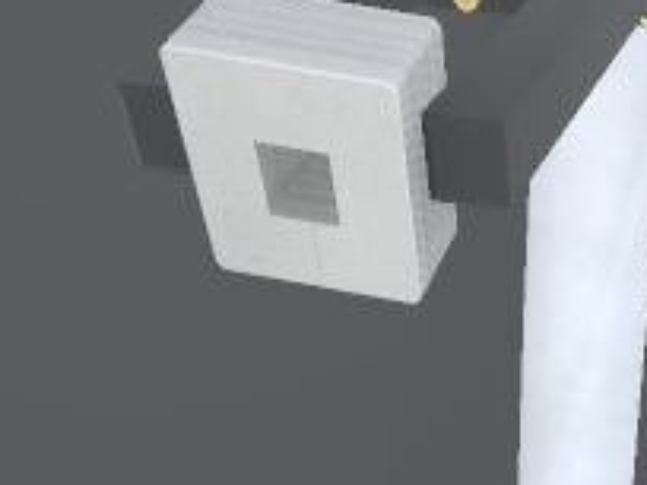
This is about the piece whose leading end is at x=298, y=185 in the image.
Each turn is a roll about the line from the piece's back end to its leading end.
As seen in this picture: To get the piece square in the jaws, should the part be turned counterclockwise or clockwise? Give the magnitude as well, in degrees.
4° counterclockwise
